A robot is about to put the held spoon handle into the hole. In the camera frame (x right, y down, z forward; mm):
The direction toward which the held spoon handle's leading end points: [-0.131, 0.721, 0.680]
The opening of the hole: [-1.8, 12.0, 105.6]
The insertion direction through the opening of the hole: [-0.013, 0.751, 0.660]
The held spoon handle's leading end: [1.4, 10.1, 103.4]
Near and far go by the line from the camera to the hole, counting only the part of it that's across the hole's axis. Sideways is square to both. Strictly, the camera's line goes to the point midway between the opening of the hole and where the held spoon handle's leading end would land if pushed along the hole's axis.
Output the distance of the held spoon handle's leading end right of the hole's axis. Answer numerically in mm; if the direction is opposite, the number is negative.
+3.2

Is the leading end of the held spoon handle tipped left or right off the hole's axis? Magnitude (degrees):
left, 7°

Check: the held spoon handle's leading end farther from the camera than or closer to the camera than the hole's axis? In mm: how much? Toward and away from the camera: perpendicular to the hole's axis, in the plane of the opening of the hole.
closer, 0.4 mm

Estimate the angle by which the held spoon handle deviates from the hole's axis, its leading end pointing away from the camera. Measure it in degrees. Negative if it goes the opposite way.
+2
